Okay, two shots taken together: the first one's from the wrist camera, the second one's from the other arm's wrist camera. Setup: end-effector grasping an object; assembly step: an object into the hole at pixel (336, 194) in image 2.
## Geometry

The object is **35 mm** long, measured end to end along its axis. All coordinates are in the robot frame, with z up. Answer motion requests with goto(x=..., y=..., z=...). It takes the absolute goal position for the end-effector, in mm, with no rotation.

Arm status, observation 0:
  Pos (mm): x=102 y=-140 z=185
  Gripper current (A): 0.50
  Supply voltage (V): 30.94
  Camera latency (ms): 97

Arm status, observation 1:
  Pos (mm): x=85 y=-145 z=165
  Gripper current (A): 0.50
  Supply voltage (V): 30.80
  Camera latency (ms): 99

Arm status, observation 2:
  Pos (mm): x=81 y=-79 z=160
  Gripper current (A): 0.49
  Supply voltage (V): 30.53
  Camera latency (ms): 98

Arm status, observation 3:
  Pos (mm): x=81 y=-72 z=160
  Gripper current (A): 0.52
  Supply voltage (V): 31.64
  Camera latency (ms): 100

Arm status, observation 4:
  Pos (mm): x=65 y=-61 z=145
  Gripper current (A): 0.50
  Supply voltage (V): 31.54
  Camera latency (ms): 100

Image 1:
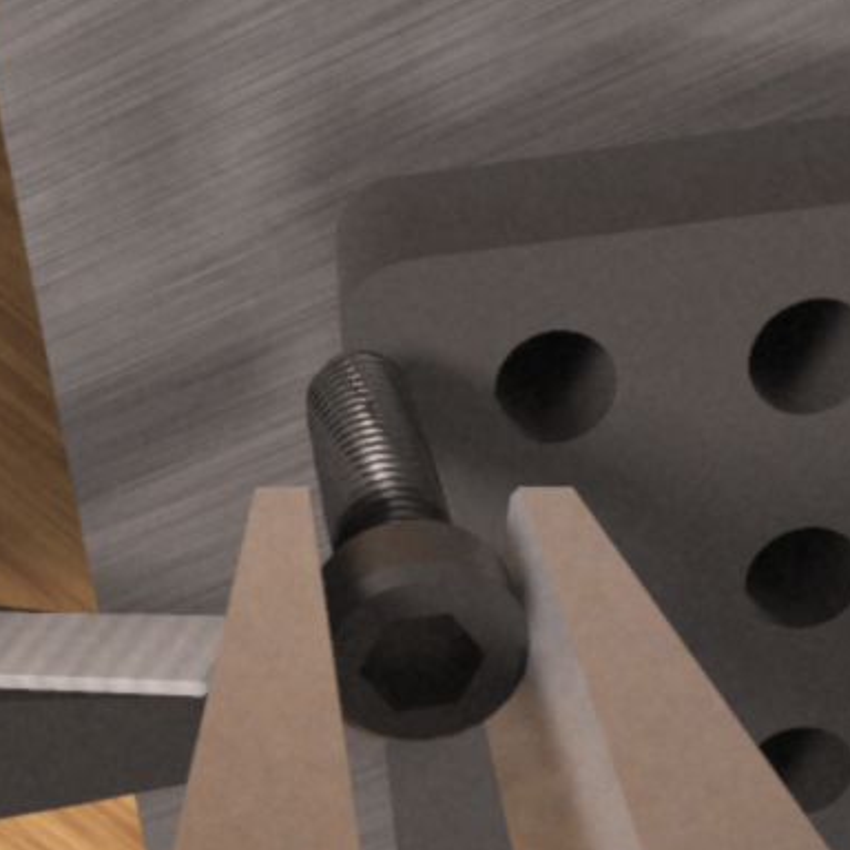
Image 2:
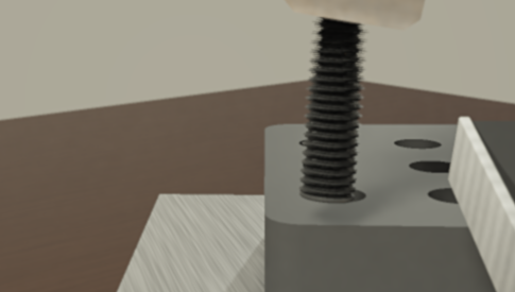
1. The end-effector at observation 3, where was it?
x=81 y=-72 z=160
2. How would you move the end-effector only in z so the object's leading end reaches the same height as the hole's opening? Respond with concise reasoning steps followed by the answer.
Now at x=65 y=-61 z=145
Move by x=0 y=0 z=-4
x: 65 + 0 = 65
y: -61 + 0 = -61
z: 145 - 4 = 141
Final answer: goto(x=65, y=-61, z=141)
